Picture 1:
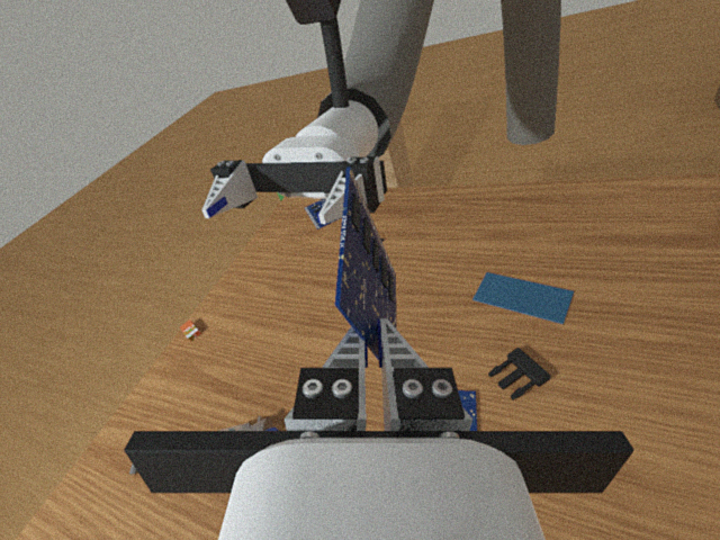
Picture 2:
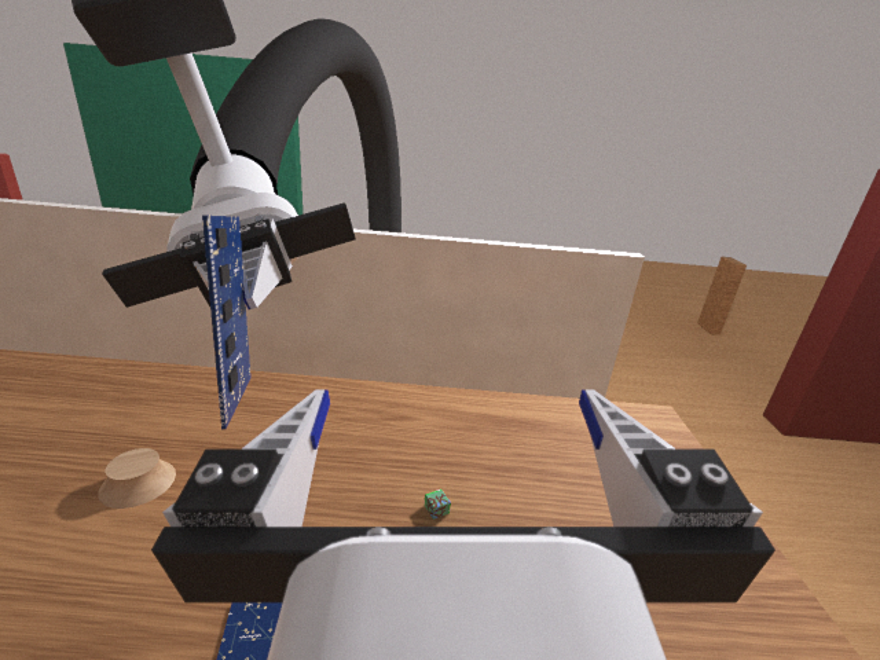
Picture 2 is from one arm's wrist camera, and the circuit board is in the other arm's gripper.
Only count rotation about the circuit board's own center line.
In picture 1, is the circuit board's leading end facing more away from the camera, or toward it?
away
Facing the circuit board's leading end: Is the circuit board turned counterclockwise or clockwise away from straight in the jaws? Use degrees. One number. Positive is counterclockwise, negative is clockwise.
-17
